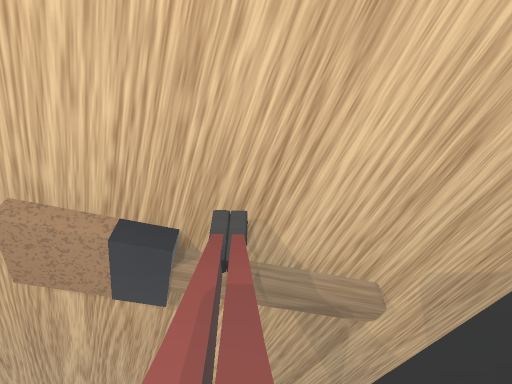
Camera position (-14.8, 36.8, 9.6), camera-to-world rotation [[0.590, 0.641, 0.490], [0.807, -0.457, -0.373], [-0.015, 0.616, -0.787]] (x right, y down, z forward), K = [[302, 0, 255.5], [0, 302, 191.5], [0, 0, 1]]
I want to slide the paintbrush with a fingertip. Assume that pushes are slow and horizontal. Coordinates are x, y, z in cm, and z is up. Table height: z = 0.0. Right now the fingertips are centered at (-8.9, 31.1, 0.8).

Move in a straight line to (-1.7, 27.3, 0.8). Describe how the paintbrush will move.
It slides, and turns clockwise by about 30° (seen from above).
